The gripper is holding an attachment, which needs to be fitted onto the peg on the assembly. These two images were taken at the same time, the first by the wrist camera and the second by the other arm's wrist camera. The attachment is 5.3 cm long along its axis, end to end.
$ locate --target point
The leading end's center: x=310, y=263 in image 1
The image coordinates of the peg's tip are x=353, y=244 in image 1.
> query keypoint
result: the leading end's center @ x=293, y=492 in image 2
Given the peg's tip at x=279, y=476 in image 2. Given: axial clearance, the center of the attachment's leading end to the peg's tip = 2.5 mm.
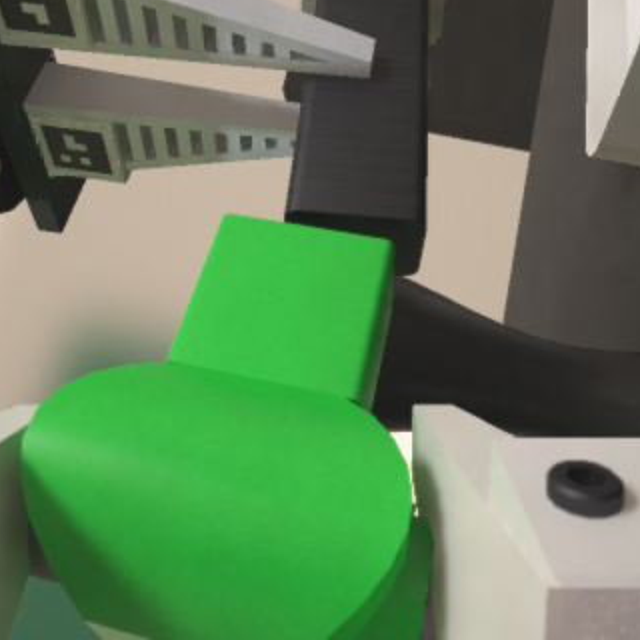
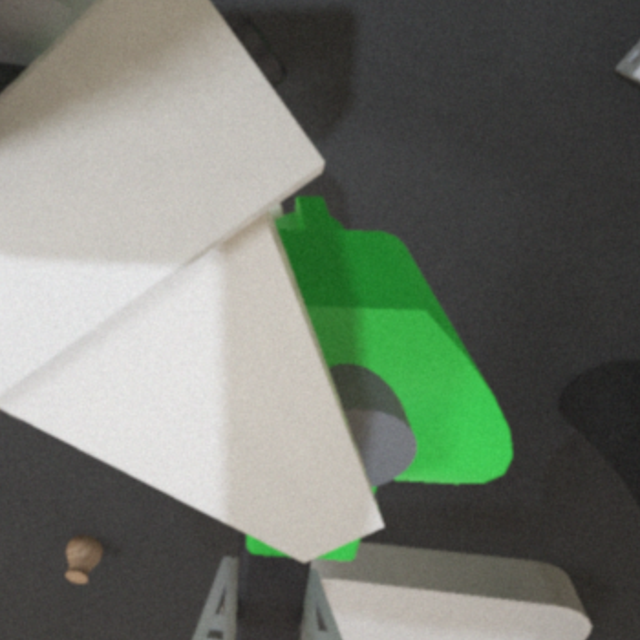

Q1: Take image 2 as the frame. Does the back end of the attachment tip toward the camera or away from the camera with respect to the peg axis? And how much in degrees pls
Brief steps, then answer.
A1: If it were straight, the attachment would be seen about 42° from end-on
It's seen about 35° from end-on
Its back end leans 42 - 35 = 7° toward the camera, so its leading end points away from the camera
Answer: 7° toward
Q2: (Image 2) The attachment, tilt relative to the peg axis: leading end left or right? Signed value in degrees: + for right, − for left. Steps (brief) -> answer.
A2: Leading end at x=293, y=492
50 mm back along its center line: x=328, y=283
If it were straight, that would be at x=324, y=260
The difference has a component of 5.7 px right
At about 6.91 px/mm, that's 5.7 / 6.91 = 0.8 mm
Its back end leans asin(0.8 / 50) = 1° that way, so its leading end points left
Answer: -1
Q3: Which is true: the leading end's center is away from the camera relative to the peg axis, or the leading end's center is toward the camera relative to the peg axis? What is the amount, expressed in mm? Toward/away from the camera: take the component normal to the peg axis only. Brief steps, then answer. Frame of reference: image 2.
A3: Image 2: leading end at x=293, y=492, peg at x=279, y=476
Image 1: leading end at x=310, y=263, peg at x=353, y=244
Let g be the gap along the axis, d the offset away from image 2's camera, and s the offset to the right in image 2
s ≈ 3.2 mm
In image 2 it looks -2.4 mm out along the axis: 0.69 g + 0.72 d - 0.01 s = -2.4
In image 1 it looks -6.1 mm across the axis (right is positive): 0.99 d - 0.15 s = -6.1
Solving: g = 2.5 mm, d = -5.7 mm
Answer: 5.7 mm toward
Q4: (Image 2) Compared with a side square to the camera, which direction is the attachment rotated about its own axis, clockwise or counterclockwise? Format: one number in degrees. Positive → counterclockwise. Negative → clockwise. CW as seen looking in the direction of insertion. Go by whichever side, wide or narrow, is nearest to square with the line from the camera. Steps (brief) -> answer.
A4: Across its leading end, its midline runs from x=245, y=489 to x=343, y=495
Square to the camera, that would run from x=246, y=478 to x=343, y=507
So it's rolled about 14° counterclockwise
Answer: 14
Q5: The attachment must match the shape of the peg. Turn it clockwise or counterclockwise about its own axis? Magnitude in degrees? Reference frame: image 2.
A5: 3° clockwise
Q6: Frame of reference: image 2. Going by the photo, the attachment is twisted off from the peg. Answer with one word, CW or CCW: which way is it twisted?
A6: CCW
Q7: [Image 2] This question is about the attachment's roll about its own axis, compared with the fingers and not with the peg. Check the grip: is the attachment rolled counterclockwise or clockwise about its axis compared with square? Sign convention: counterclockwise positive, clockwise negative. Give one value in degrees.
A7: 3
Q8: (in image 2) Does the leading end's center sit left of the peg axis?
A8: No
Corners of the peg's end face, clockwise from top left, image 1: x=283, y=208, x=428, y=221, x=417, y=277, x=284, y=265
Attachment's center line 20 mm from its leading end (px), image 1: x=274, y=386
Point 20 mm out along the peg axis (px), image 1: x=343, y=369
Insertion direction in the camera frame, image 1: [0.11, -0.76, 0.65]
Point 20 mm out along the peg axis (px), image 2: x=288, y=399
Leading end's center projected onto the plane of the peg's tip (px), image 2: x=292, y=501
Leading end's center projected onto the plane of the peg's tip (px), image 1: x=311, y=249
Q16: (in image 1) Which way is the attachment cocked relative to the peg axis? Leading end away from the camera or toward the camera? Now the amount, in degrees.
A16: 0°
